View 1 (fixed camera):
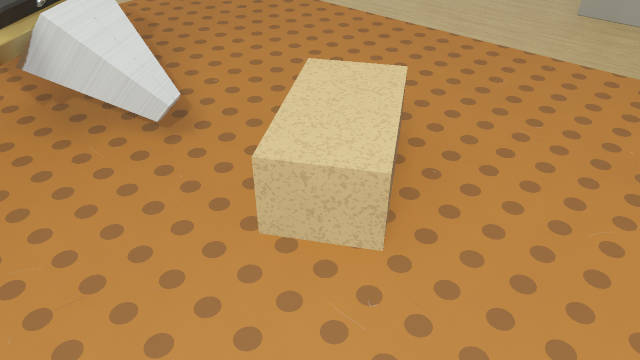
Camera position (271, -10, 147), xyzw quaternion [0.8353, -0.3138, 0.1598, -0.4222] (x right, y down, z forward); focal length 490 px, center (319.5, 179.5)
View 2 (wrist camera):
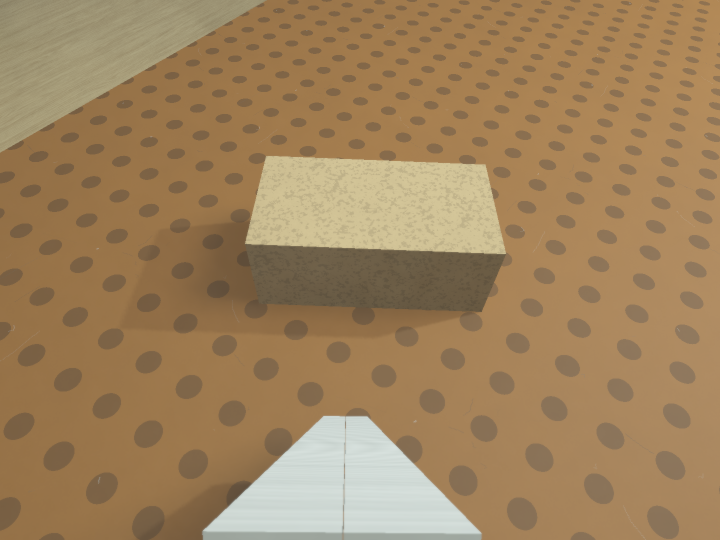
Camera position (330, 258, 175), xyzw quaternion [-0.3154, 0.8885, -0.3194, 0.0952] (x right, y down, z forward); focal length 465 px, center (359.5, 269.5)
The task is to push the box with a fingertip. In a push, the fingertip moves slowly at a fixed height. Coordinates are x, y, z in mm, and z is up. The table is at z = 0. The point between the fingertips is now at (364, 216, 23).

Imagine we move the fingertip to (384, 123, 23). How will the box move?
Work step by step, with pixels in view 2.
The push goes from (345, 433) to (443, 243).
In view 2, it goes mostly up.
The center of mass is at (373, 233). Projected to the push's height, it's at (373, 228).
The push's line passes right of the center of mass.
Pushing up, right of the center of mass, turns it counterclockwise.
Answer: It slides, and turns counterclockwise by about 25° (seen from above).

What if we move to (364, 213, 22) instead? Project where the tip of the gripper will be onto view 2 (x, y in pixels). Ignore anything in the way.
(351, 426)

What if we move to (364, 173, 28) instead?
(420, 338)

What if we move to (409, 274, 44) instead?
(73, 466)
